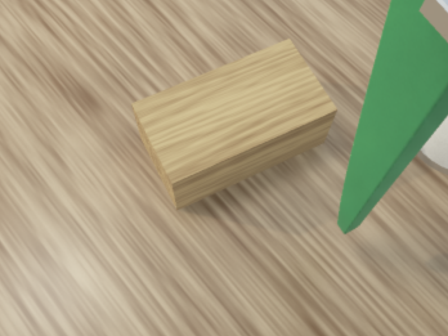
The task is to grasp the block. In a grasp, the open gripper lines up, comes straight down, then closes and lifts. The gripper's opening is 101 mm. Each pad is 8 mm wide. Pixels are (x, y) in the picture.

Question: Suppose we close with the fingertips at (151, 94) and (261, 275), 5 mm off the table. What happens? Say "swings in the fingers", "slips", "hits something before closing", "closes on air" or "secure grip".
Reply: secure grip
